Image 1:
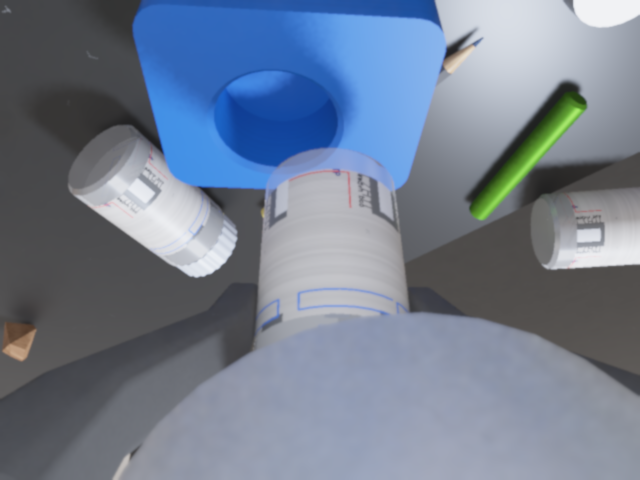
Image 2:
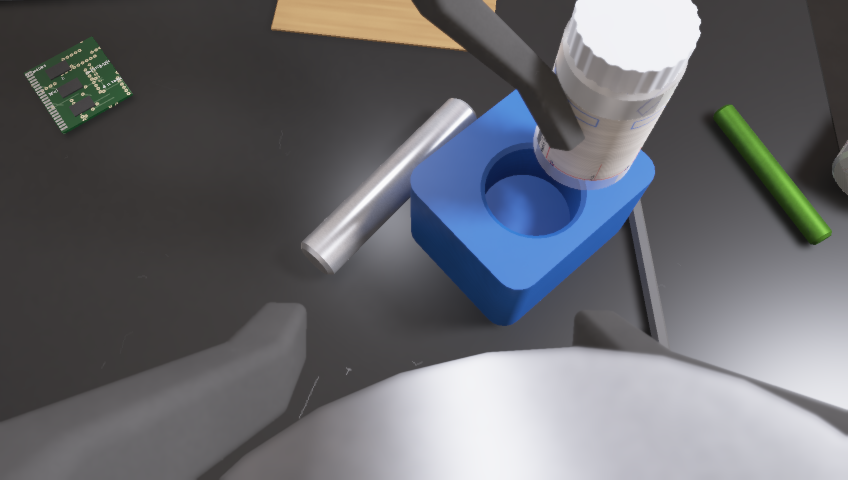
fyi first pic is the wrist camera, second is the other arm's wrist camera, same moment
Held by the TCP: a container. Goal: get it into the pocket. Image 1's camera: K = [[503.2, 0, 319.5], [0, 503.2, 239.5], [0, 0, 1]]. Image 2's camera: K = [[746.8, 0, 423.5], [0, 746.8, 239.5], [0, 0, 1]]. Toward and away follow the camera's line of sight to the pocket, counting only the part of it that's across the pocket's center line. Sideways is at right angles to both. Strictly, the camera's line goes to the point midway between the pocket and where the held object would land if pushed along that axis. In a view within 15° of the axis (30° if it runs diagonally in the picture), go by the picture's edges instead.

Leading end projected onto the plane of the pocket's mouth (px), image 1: [329, 141]
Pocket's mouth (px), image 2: [533, 189]
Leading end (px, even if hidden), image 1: [330, 190]
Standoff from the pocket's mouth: 22.3 mm
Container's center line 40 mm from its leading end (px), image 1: [332, 300]
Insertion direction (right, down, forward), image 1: [0.00, -0.81, 0.58]
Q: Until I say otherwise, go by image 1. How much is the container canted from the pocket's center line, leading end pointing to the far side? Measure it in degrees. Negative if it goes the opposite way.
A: 0
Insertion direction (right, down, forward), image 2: [-0.01, 0.37, 0.93]
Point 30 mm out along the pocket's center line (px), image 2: [545, 155]
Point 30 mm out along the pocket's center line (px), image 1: [271, 195]
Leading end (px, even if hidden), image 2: [582, 147]
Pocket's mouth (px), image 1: [276, 127]
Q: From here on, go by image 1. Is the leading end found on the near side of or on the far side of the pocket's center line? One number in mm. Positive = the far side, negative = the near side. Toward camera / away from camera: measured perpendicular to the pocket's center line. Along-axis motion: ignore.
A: +5.5
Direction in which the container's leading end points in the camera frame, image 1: [0.00, -0.81, 0.58]
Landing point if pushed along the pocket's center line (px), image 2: [571, 172]
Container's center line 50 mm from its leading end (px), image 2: [613, 75]
